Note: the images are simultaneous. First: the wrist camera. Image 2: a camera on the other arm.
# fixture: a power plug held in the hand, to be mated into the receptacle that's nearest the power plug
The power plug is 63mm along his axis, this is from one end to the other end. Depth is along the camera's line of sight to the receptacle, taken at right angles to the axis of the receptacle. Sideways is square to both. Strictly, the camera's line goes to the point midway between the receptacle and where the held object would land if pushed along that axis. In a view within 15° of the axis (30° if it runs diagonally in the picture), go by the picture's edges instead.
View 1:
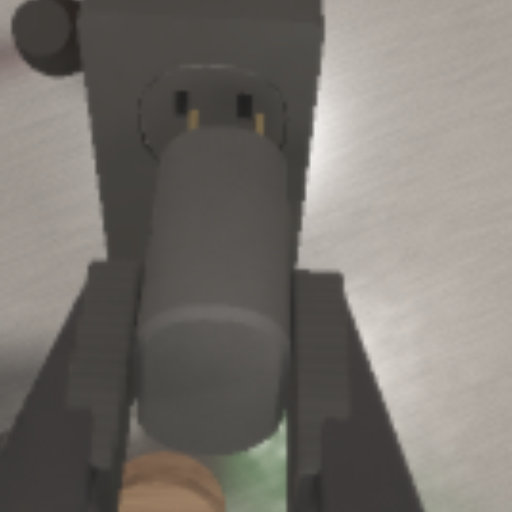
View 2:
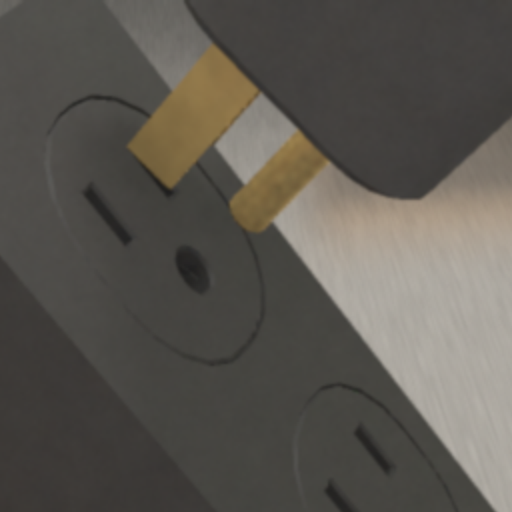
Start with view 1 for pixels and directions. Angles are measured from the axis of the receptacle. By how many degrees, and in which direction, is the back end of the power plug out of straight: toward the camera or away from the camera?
9°, toward the camera
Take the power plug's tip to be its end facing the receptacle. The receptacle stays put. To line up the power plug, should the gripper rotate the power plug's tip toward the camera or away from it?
Rotate the tip 9° toward the camera.
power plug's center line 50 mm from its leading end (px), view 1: [214, 328]
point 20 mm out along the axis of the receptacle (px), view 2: [296, 129]
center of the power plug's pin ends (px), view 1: [224, 144]
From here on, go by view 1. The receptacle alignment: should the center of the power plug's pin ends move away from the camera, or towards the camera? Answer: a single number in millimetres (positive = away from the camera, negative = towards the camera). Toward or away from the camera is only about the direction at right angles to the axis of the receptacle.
1.2
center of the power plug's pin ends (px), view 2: [205, 179]
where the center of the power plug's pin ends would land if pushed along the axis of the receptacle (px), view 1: [226, 121]
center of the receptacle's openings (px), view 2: [162, 228]
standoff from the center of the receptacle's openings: 6.6 mm
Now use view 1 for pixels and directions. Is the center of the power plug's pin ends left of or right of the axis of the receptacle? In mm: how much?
right, 2.6 mm
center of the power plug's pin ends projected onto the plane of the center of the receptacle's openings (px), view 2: [164, 211]
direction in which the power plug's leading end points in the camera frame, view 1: [-0.02, -0.64, 0.77]
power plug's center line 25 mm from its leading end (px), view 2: [358, 11]
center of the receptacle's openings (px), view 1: [213, 124]
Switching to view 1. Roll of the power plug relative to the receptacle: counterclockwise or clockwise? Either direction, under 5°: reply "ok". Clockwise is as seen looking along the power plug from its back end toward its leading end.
ok
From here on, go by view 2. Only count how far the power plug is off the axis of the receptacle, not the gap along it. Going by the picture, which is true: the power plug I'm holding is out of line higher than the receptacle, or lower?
higher
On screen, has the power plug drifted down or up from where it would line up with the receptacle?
Up
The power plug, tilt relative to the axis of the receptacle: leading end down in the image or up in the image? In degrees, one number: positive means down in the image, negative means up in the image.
9
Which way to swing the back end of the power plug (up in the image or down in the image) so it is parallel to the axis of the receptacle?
down
